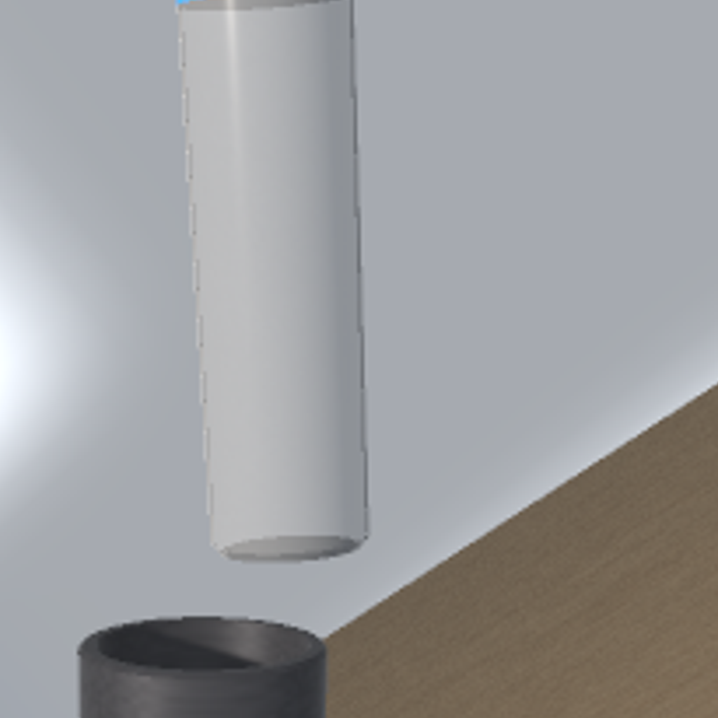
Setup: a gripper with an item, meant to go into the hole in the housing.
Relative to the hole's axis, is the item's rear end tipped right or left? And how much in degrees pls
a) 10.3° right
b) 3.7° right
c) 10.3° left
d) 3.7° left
d

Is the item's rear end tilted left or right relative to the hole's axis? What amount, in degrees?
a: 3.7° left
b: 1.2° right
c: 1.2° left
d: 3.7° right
a

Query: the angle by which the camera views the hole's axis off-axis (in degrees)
76.6

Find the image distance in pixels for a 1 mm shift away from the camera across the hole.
2.7

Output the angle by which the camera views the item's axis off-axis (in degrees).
79.5

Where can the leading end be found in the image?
x=290, y=548

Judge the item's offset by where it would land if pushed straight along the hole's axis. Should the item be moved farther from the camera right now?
No

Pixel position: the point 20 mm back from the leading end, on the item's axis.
x=281, y=347

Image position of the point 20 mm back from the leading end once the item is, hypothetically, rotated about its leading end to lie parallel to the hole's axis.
x=294, y=347

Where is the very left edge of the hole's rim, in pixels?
x=95, y=642

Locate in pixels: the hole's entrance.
x=202, y=643

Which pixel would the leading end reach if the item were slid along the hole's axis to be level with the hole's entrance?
x=290, y=570

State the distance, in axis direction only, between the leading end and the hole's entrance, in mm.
2.3

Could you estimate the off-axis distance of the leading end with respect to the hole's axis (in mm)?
33.7
